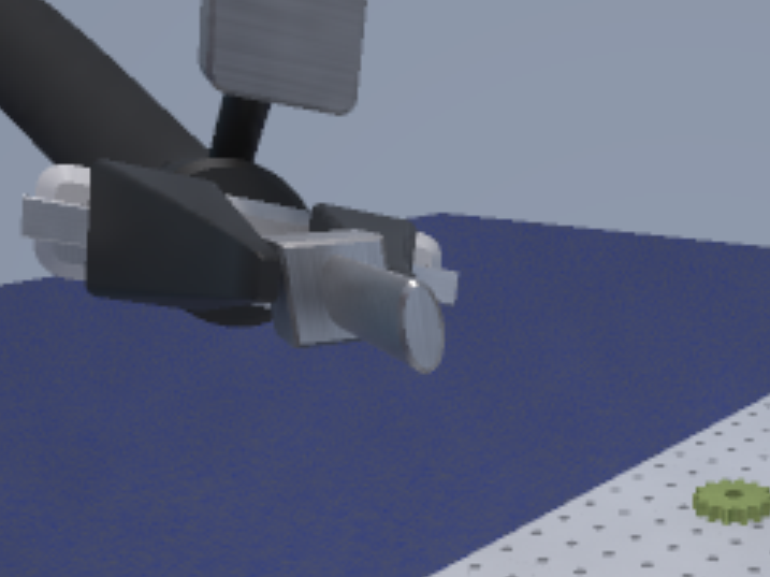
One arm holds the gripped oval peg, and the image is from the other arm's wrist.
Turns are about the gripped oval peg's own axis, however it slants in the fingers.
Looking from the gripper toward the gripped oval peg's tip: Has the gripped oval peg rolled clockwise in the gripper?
yes
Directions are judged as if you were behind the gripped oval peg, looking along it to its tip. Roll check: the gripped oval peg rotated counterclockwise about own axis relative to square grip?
no
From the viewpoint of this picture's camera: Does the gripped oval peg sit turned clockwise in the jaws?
no
